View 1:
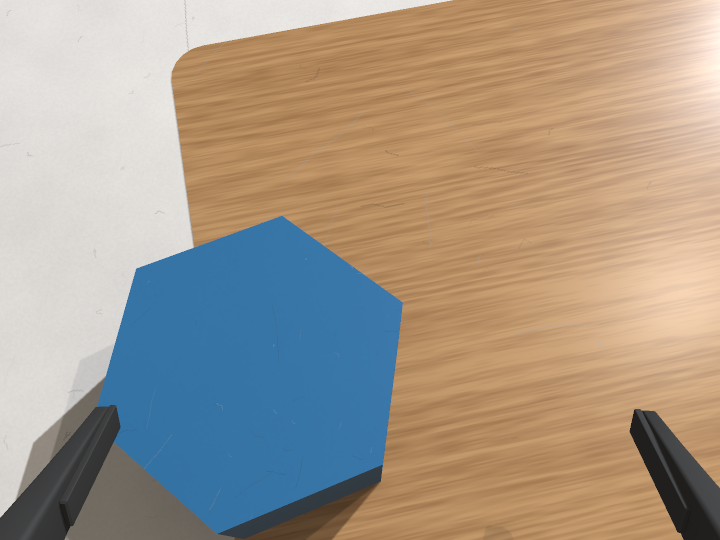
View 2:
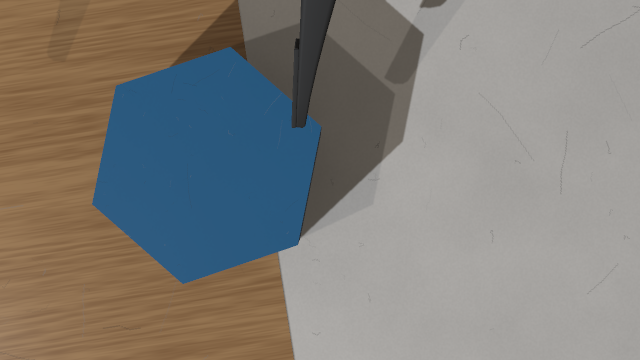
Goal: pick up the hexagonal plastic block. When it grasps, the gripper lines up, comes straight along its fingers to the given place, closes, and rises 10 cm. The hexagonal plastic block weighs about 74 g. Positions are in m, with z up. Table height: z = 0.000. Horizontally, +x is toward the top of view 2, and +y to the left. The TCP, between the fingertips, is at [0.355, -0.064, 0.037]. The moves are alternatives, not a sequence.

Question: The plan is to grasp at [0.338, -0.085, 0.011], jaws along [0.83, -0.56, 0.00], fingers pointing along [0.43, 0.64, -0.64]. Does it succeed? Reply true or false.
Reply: true

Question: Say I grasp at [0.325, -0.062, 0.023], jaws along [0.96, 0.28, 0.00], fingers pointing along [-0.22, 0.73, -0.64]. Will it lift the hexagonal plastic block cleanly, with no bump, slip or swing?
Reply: No.

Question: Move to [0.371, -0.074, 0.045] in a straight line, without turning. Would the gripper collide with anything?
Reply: No

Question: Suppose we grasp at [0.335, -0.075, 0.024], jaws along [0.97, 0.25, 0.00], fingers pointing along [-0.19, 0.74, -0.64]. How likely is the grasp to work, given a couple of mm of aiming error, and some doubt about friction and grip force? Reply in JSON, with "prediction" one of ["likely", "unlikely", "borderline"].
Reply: {"prediction": "likely"}

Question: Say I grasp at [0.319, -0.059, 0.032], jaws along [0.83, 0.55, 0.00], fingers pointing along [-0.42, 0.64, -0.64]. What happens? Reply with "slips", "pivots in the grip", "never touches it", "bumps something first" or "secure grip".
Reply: never touches it
